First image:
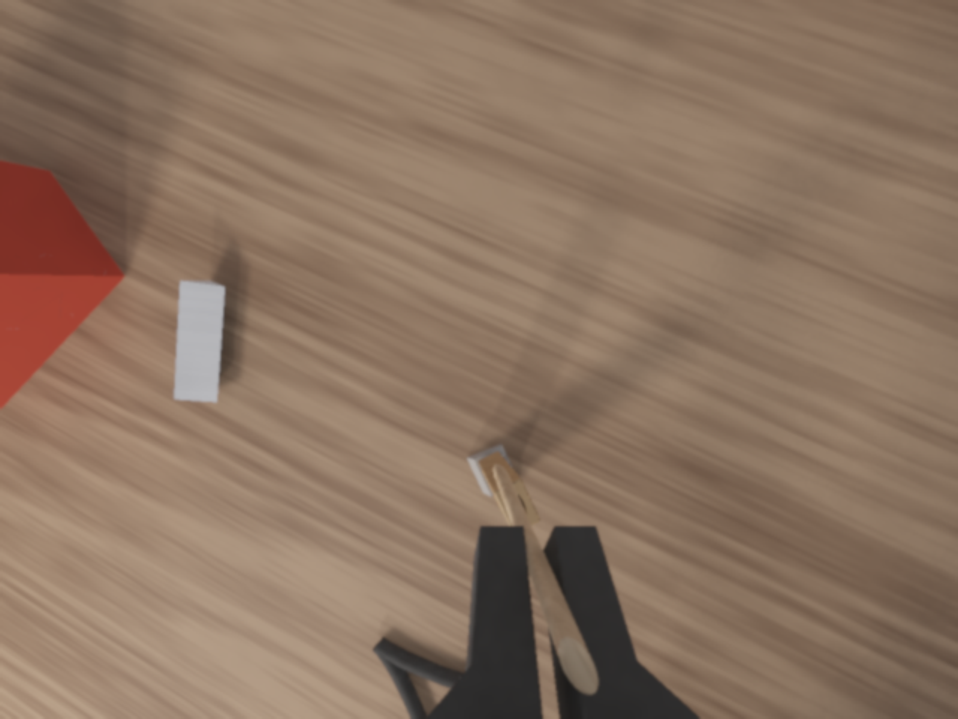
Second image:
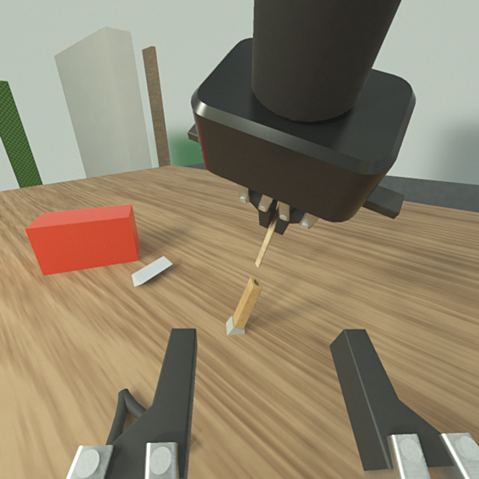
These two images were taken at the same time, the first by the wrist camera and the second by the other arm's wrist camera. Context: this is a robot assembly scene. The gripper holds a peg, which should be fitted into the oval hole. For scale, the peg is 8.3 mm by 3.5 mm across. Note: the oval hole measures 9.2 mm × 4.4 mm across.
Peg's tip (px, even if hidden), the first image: (502, 477)
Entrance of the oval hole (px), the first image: (517, 506)
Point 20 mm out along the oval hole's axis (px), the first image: (533, 531)
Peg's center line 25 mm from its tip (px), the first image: (517, 515)
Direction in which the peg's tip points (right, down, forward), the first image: [-0.08, -0.08, 0.99]
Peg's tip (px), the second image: (257, 265)
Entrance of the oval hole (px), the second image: (256, 282)
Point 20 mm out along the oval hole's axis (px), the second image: (265, 262)
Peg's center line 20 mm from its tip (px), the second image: (265, 245)
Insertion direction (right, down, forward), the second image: [-0.34, 0.87, 0.36]
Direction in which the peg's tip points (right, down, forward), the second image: [-0.29, 0.85, 0.43]
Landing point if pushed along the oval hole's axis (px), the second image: (253, 274)
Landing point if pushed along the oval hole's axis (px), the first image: (497, 469)

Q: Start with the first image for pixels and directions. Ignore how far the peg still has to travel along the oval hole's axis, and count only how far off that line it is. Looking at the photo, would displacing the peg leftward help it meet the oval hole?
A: No

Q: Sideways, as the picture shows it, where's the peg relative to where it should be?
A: Too far left

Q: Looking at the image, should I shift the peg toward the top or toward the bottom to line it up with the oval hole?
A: Shift it toward the bottom of the image.

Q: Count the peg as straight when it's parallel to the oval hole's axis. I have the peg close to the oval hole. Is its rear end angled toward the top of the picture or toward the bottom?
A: Bottom

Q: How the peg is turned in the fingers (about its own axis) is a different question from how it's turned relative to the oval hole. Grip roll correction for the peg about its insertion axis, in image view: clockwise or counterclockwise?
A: clockwise

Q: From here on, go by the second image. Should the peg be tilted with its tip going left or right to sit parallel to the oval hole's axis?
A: Left

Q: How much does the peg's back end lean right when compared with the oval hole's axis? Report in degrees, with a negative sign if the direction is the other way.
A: -2

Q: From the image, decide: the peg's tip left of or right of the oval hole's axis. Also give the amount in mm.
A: 5.3 mm left

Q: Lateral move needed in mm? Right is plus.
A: 5.3 mm
